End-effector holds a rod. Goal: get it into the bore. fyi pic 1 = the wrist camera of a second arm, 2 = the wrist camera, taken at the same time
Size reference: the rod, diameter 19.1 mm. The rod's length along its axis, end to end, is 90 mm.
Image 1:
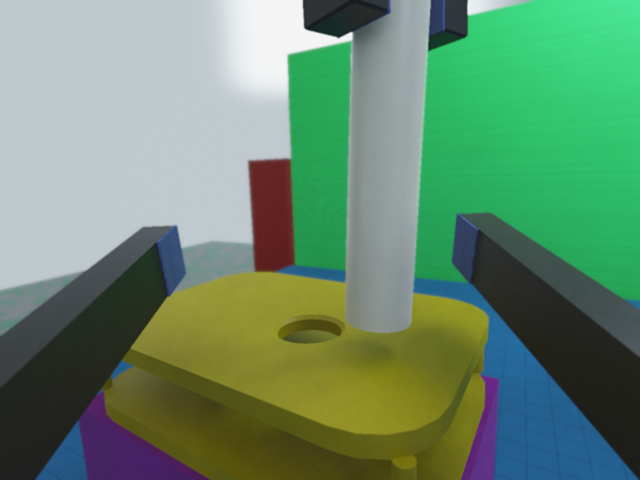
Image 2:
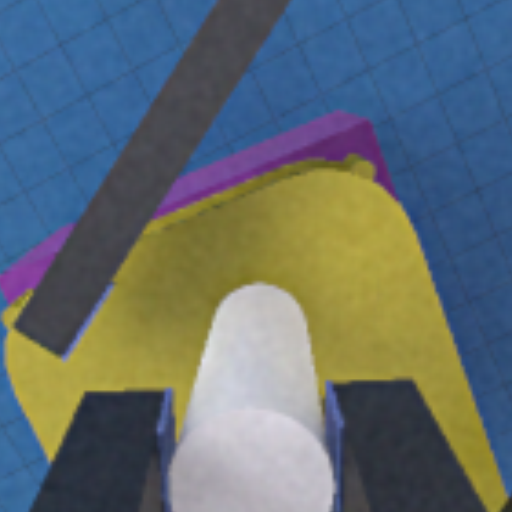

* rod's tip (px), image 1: (377, 318)
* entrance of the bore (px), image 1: (309, 327)
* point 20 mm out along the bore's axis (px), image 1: (307, 270)
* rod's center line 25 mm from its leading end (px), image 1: (381, 234)
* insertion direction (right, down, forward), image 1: [0.03, 0.98, 0.17]
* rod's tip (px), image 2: (259, 330)
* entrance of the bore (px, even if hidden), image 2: (291, 434)
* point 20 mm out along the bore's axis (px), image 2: (295, 467)
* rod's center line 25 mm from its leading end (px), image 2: (258, 358)
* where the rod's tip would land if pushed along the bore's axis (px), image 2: (259, 320)
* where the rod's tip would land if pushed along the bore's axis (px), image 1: (377, 348)
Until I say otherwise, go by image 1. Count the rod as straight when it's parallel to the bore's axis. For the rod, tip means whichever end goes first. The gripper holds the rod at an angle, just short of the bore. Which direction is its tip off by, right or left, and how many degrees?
Left, 2 degrees
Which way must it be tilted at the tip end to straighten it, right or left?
right
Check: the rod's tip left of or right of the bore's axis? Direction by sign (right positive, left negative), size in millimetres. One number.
21
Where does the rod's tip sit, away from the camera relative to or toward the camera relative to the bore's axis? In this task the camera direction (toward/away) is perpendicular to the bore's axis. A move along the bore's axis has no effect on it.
toward
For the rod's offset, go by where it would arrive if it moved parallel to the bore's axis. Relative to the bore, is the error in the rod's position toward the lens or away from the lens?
Toward the lens
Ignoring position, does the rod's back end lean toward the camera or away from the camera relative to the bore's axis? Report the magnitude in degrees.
toward, 1°
